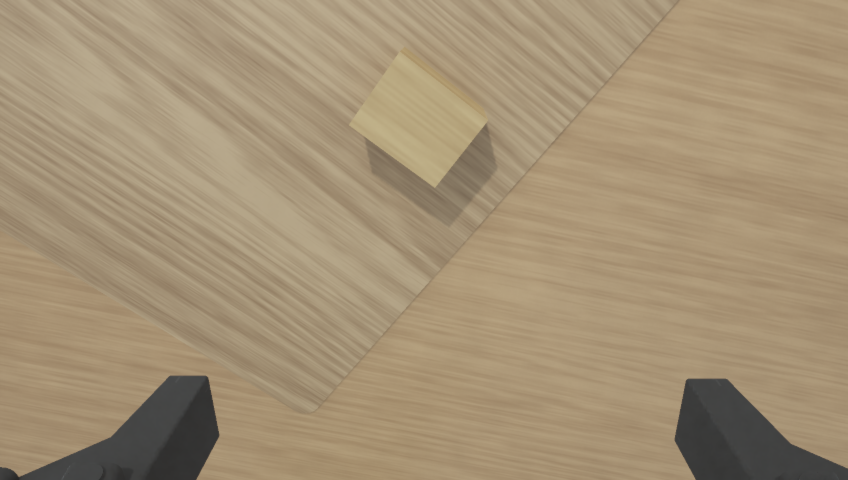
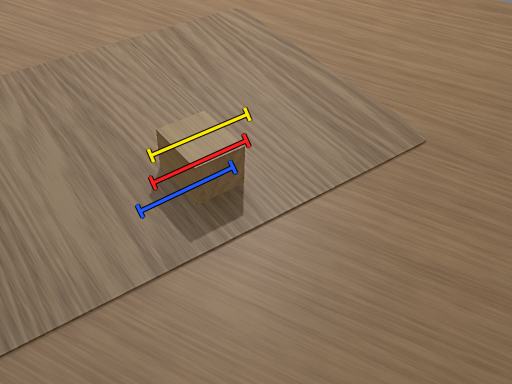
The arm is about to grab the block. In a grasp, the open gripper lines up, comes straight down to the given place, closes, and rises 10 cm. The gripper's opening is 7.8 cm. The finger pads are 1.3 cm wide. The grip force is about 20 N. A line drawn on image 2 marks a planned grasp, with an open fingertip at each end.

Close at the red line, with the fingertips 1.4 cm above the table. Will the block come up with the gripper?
Yes
